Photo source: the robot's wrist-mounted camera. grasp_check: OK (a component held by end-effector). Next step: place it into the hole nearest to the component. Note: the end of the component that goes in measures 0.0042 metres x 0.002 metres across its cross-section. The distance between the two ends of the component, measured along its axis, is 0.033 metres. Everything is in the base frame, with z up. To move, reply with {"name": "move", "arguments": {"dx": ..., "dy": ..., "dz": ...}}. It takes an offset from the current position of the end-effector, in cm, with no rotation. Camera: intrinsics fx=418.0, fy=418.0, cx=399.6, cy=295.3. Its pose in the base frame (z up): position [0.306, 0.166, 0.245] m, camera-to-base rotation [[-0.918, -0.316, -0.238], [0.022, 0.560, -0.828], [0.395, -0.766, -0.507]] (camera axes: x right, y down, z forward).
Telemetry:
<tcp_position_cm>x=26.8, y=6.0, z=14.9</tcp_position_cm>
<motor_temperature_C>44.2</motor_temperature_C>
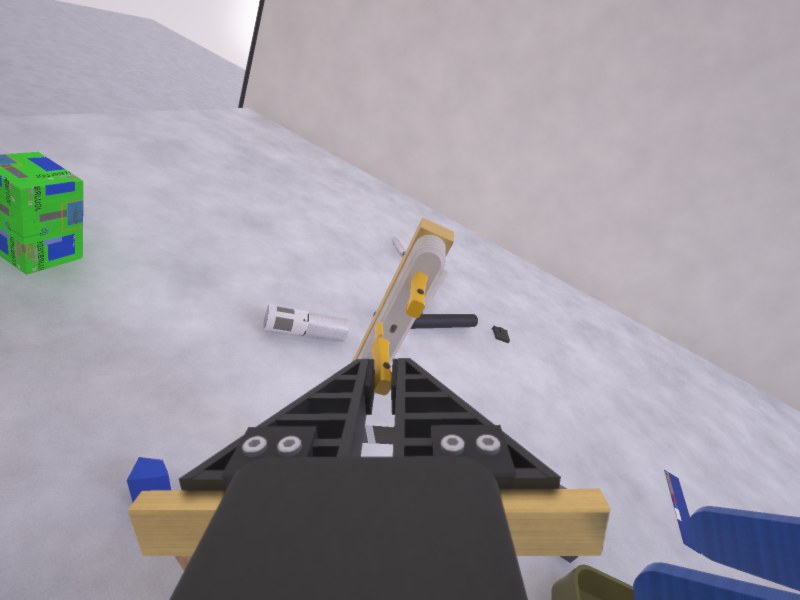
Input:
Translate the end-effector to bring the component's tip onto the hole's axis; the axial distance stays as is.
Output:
{"name": "move", "arguments": {"dx": -0.7, "dy": 0.1, "dz": -0.5}}
